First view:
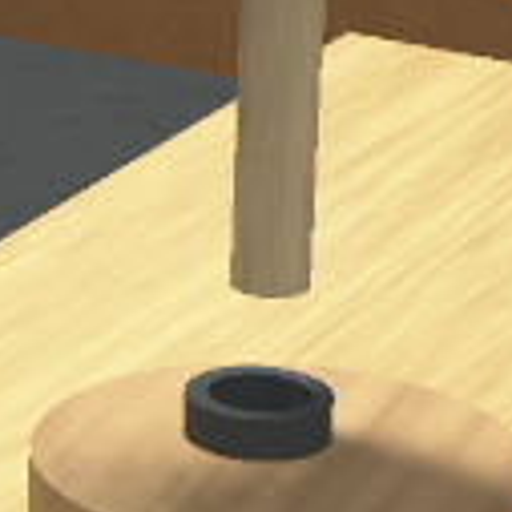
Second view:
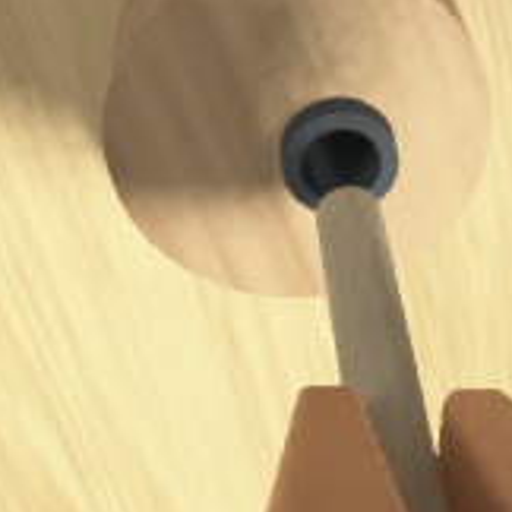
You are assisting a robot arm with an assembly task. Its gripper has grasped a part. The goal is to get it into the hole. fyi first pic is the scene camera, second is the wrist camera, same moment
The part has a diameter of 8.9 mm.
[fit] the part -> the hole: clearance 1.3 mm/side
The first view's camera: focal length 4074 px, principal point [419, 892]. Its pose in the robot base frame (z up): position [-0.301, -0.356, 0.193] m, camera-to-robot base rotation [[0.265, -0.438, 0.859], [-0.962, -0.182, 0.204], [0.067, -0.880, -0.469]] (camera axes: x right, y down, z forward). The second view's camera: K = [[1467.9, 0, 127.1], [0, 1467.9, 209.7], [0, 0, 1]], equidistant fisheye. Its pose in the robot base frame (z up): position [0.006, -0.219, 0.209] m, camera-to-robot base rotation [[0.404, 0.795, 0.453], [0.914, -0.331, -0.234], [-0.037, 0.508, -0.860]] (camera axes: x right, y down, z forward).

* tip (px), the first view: [270, 284]
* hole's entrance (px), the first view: [259, 392]
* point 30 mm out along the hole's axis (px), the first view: [273, 129]
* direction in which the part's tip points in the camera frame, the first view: [-0.06, 0.88, 0.47]
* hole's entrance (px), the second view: [340, 165]
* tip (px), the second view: [348, 215]
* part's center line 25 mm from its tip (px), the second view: [369, 323]
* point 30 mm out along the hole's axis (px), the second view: [362, 283]
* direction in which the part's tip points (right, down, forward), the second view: [0.03, -0.51, 0.86]
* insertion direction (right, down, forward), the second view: [0.04, -0.51, 0.86]
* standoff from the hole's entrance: 12 mm
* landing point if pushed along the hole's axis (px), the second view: [340, 170]
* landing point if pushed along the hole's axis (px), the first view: [264, 390]

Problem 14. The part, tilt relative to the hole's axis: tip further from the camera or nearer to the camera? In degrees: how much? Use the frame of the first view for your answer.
0°
